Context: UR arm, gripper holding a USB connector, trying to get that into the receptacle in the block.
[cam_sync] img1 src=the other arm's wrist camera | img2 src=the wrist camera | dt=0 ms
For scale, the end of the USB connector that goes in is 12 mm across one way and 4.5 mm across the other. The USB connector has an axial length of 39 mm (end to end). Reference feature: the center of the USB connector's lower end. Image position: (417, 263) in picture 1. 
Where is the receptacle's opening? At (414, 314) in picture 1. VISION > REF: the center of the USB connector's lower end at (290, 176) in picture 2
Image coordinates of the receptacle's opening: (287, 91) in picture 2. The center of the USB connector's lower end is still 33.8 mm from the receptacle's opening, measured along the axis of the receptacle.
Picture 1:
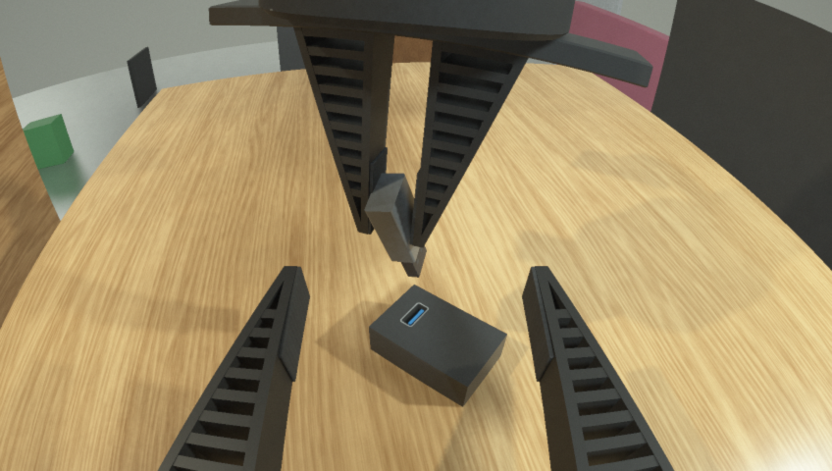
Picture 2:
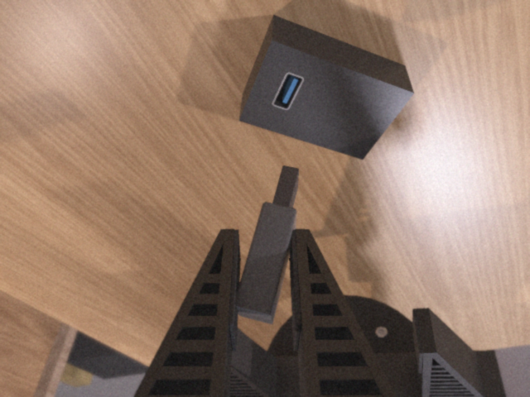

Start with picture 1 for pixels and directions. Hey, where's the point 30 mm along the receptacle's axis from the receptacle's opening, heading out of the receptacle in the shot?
(416, 262)
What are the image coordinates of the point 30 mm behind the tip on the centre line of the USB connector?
(393, 210)
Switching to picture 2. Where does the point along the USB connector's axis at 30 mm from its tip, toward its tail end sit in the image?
(263, 280)
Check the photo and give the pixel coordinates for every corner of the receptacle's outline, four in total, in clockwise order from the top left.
(287, 73), (302, 78), (287, 109), (273, 104)
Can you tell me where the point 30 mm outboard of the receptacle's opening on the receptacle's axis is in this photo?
(286, 156)
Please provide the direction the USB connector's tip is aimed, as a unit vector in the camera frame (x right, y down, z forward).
[0.25, -0.88, 0.39]
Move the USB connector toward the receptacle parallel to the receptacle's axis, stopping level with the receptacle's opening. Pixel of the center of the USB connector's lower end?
(291, 103)
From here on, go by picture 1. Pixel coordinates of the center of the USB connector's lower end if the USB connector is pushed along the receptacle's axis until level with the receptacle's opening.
(414, 322)
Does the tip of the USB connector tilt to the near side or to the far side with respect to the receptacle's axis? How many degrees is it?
far side, 13.4°
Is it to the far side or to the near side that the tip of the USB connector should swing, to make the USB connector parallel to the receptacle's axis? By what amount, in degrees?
near side, 13.4°
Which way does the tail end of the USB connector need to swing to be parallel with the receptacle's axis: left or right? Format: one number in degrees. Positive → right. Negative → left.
15.9
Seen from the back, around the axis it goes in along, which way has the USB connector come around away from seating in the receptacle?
Counterclockwise
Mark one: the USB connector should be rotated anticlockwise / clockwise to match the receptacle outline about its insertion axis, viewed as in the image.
clockwise
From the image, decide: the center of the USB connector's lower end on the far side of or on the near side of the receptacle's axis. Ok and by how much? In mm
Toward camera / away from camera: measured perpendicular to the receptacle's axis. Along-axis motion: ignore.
near side, 4.5 mm
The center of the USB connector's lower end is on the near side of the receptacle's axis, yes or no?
yes
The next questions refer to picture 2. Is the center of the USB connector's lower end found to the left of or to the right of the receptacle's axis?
right
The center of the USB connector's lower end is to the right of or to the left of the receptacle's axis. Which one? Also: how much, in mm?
right, 1.2 mm
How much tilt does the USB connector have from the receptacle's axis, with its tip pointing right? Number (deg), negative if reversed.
12.8
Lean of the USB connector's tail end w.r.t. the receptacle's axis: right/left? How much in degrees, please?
left, 12.8°
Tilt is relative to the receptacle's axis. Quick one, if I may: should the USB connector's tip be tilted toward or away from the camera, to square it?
Away
